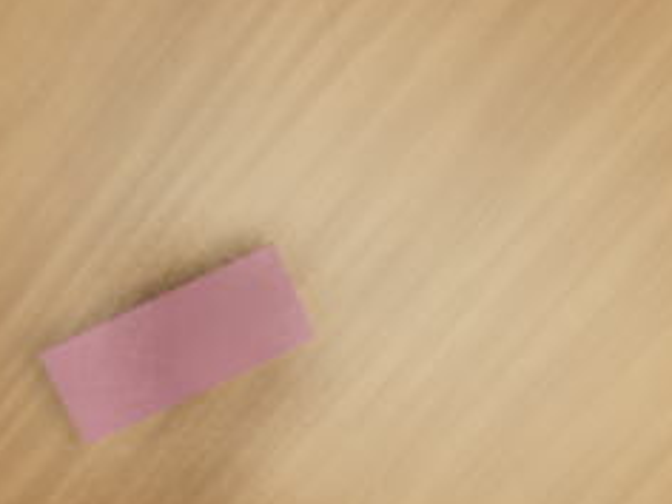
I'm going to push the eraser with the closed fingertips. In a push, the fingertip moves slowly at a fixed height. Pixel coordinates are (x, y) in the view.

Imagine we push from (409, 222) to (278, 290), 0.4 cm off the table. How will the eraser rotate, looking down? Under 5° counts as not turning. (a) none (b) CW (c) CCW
a
